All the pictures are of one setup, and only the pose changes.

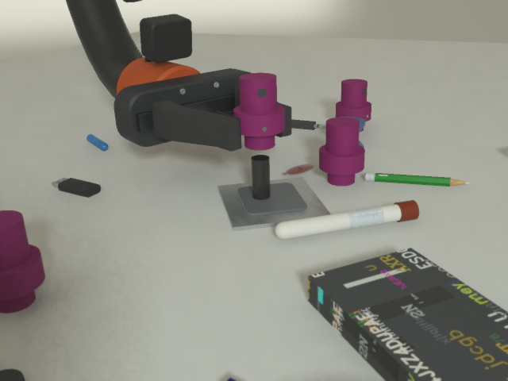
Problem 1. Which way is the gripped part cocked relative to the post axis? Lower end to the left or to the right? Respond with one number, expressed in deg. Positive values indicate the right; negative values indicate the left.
0

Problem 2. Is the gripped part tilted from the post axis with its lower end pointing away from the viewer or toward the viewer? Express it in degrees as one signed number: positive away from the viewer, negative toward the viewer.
0
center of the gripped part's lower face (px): (259, 145)
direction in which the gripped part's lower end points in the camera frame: [0.03, 0.92, 0.38]
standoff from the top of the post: 0.98 cm

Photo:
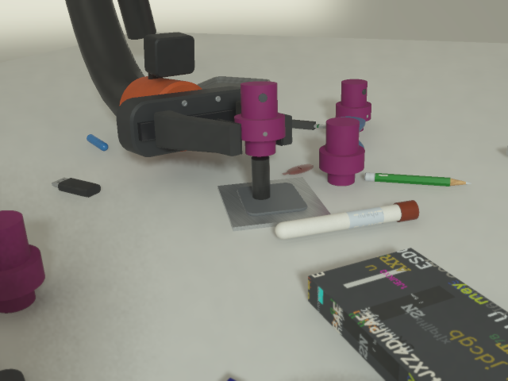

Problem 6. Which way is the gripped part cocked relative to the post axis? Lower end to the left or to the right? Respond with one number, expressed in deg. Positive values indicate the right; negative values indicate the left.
0

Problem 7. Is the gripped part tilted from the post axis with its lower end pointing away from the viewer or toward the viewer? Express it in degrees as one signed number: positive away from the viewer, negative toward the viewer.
-5
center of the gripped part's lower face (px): (260, 153)
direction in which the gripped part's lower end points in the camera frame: [0.03, 0.96, 0.29]
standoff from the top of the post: 0.40 cm

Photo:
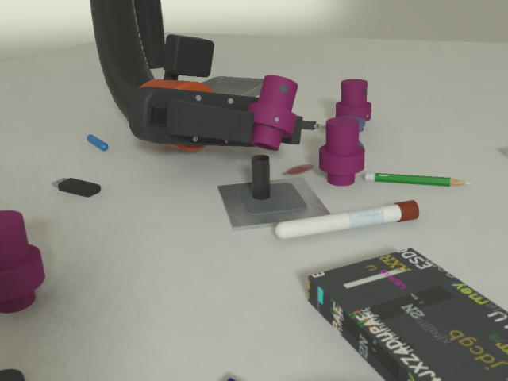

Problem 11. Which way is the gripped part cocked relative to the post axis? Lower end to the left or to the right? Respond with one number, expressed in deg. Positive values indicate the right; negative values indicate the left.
-16

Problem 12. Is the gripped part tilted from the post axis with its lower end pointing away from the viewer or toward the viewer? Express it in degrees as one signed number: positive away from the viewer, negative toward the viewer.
-29
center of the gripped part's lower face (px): (264, 146)
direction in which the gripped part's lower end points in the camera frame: [-0.26, 0.96, -0.10]
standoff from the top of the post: 0.77 cm

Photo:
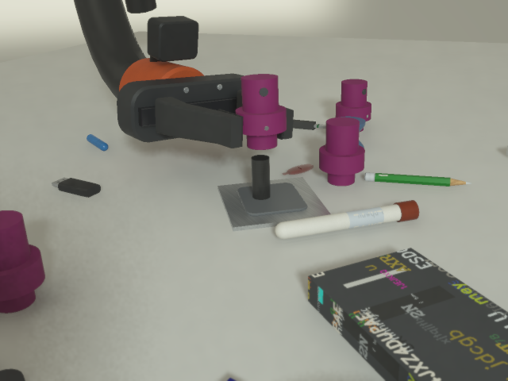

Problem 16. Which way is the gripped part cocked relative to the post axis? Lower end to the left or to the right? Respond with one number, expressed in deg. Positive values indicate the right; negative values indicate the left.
1

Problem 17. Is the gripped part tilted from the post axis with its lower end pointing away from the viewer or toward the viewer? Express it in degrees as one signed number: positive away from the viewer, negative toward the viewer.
-2
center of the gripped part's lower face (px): (262, 145)
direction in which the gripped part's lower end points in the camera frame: [0.04, 0.94, 0.35]
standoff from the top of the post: 0.85 cm

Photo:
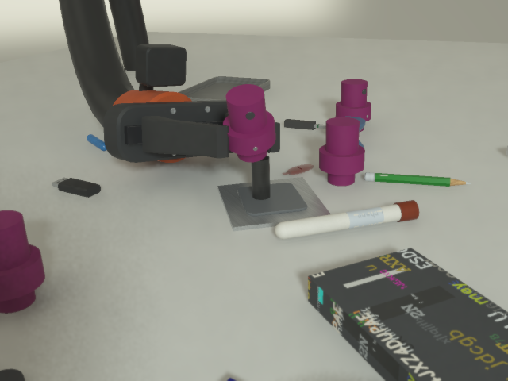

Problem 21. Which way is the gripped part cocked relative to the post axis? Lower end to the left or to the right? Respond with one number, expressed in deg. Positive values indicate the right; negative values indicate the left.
4

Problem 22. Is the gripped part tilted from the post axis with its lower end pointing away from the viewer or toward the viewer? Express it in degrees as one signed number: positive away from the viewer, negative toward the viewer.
20
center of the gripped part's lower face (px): (252, 152)
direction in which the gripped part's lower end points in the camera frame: [0.09, 0.73, 0.67]
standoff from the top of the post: 0.41 cm

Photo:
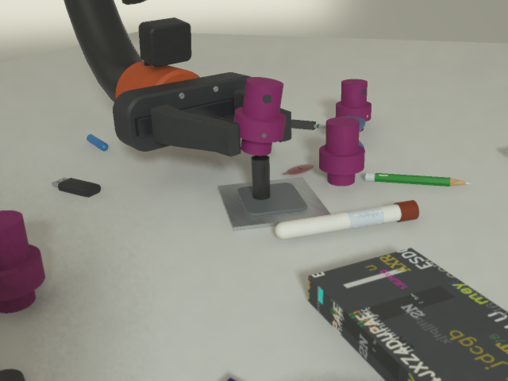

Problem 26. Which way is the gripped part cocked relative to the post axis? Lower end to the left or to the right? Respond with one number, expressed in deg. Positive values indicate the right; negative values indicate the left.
-9

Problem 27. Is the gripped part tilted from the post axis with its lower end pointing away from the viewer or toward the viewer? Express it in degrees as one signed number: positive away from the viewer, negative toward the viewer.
1
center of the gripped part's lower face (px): (255, 150)
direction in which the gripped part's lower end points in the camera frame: [-0.13, 0.91, 0.40]
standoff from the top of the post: 0.75 cm

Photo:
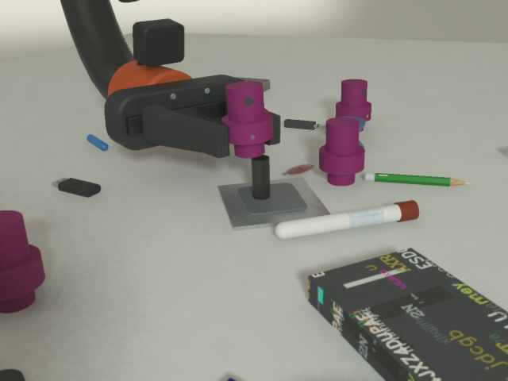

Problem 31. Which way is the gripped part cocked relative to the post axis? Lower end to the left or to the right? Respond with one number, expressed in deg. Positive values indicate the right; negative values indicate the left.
3

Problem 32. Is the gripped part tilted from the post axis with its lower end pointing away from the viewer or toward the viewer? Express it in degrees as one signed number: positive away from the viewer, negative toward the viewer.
0
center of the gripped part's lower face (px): (249, 153)
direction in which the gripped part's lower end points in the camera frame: [0.08, 0.92, 0.39]
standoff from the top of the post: 0.35 cm

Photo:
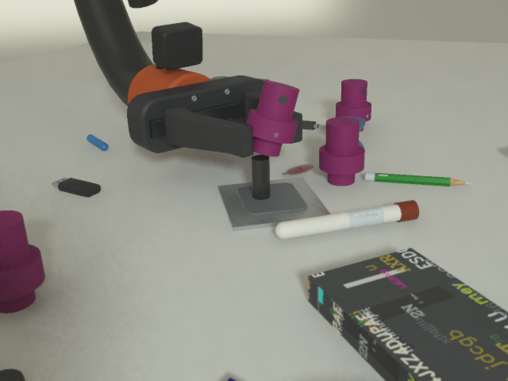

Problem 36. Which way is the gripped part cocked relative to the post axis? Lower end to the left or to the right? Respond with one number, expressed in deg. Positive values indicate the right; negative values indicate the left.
-16

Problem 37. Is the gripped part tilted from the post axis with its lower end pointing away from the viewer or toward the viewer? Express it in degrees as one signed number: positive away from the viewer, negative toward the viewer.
-6
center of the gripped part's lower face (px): (264, 152)
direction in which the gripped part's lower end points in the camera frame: [-0.24, 0.93, 0.27]
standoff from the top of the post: 0.35 cm
